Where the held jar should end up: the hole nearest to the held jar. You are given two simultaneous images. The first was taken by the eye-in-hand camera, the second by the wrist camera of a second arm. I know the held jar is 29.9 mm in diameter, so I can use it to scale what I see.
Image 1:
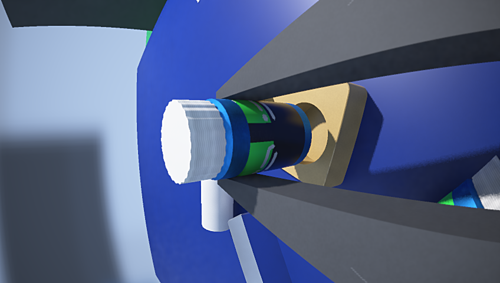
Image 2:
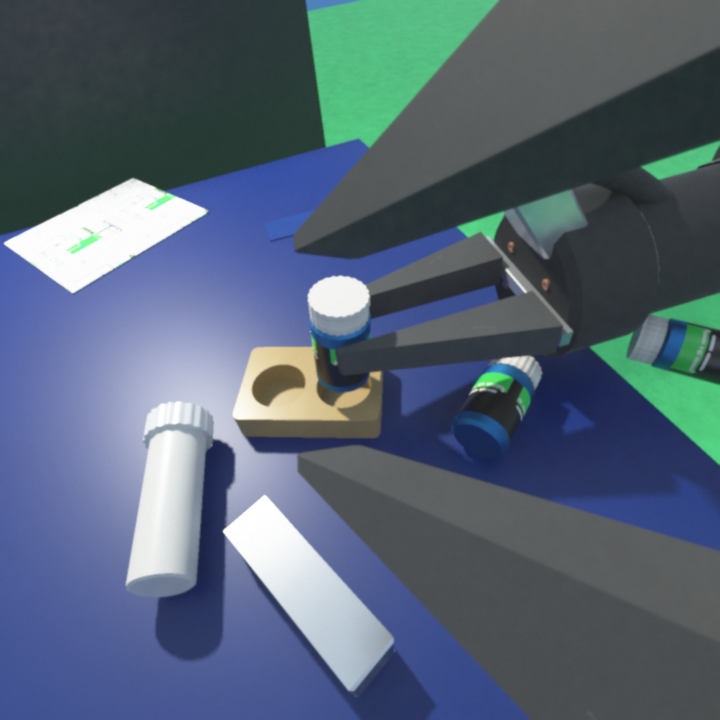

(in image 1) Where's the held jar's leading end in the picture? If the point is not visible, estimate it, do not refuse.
(289, 134)
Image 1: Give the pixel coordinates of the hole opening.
(302, 133)
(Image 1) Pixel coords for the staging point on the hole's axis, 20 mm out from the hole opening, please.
(273, 133)
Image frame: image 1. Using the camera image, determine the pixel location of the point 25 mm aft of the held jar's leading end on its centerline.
(248, 137)
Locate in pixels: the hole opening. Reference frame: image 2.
(343, 385)
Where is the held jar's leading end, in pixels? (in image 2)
(343, 373)
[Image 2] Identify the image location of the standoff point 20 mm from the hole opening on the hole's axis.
(339, 362)
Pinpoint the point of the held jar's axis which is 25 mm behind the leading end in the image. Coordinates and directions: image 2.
(341, 342)
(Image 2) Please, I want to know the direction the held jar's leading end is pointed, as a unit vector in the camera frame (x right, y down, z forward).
[0.01, 0.65, 0.76]
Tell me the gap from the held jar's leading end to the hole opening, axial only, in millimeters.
10.8
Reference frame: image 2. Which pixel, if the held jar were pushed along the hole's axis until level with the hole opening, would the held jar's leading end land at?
(345, 385)
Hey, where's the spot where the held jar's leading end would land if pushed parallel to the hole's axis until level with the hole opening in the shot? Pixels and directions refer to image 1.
(304, 134)
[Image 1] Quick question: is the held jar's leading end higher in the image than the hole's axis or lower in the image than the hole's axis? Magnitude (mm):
0.5 mm lower
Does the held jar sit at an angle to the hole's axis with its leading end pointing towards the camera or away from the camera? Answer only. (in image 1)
away
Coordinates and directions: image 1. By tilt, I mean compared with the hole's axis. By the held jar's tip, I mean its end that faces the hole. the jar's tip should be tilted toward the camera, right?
yes
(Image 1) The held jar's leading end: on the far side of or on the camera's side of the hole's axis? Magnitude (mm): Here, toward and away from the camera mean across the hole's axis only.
1.0 mm to the camera's side
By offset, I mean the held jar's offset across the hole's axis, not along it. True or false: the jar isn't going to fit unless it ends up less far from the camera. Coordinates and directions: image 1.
False
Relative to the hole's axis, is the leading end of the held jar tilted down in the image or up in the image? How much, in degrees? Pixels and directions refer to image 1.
1° up
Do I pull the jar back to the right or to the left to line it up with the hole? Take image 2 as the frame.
left
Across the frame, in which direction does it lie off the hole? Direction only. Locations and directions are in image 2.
right
